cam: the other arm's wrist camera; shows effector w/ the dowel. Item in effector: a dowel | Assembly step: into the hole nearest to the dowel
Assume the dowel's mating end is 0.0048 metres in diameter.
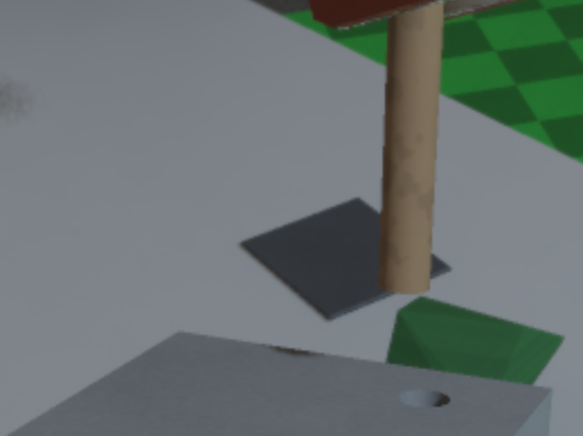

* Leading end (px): (403,287)
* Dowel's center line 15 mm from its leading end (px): (411,121)
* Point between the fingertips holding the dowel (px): (434,11)
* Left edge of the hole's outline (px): (397,397)
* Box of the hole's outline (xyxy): [398, 389, 450, 407]
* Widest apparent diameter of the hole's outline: 52 px
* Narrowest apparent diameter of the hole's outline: 17 px
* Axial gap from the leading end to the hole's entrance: 10.3 mm
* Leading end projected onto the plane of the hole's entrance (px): (399,392)

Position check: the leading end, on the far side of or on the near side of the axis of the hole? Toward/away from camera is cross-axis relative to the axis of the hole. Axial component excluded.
Far side

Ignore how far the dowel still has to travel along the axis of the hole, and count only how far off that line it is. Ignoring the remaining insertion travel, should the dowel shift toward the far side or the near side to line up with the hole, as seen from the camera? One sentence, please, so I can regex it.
It should shift toward the near side.

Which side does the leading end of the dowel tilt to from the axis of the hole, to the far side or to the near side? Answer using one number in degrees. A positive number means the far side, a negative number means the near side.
0
